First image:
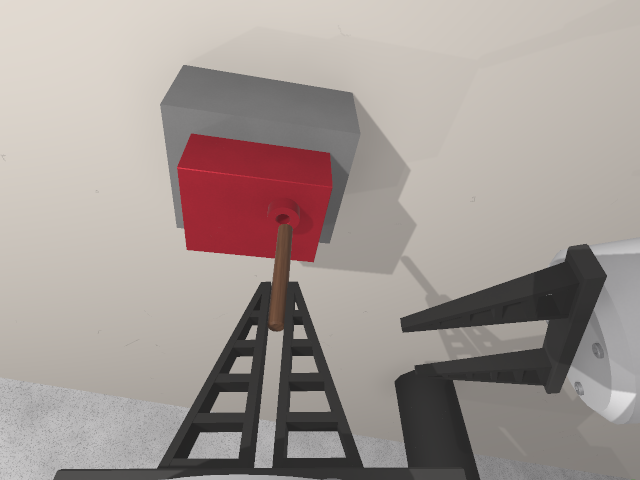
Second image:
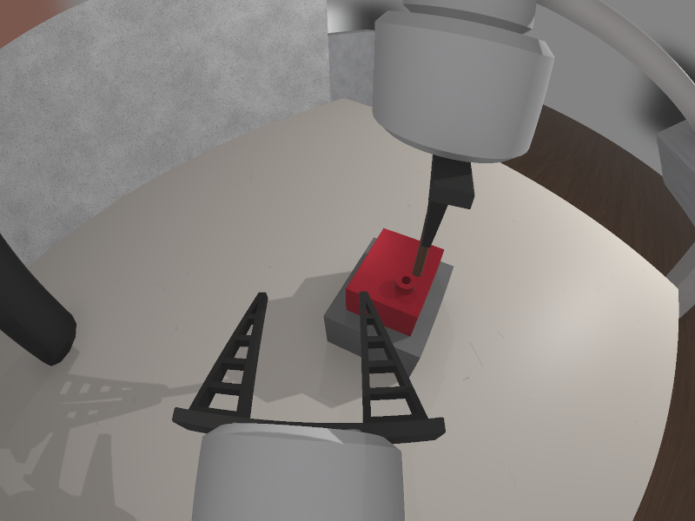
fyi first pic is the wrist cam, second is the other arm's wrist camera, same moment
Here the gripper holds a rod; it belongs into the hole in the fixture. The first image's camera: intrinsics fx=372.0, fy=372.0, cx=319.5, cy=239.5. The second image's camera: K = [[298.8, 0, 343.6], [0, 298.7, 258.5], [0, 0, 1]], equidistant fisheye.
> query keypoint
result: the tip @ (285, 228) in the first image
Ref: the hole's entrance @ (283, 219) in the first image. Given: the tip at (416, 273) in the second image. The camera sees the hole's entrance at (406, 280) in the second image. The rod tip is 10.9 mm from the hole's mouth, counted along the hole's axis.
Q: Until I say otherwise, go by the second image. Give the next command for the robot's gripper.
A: Shift the rod 5.6 mm to the left and 1.6 mm further from the camera. Then slide it straight in.
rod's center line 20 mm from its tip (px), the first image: (282, 265)
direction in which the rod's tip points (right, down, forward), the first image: [0.00, -0.72, 0.70]
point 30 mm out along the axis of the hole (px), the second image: (413, 248)
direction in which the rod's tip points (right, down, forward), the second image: [0.01, 0.67, 0.74]
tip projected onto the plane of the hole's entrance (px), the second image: (413, 284)
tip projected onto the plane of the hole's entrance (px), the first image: (286, 210)
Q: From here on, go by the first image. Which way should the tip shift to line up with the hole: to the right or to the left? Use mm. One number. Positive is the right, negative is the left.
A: -1.2
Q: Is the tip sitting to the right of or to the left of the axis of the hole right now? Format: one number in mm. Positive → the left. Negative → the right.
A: -1.2
